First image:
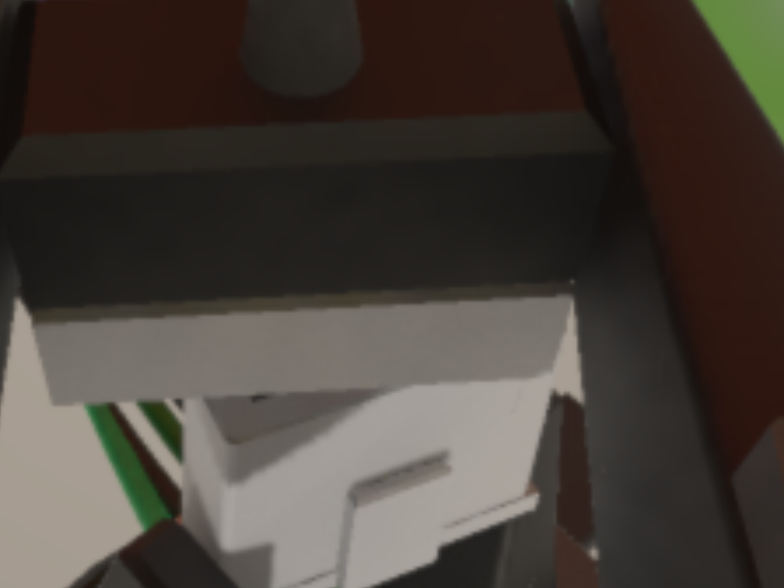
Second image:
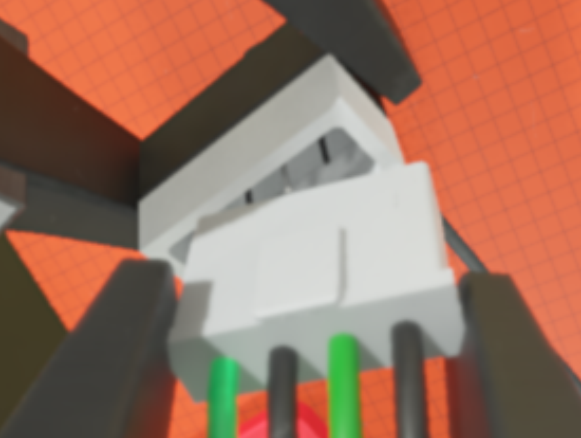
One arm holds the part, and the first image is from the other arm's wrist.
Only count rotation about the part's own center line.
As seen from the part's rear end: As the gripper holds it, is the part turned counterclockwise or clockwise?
counterclockwise

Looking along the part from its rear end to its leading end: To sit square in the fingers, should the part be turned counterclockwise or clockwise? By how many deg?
19° clockwise

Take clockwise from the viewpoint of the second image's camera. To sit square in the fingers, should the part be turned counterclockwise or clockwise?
clockwise

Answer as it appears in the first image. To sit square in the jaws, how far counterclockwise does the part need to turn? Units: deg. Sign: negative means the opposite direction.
19

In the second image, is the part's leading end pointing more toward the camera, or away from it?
away
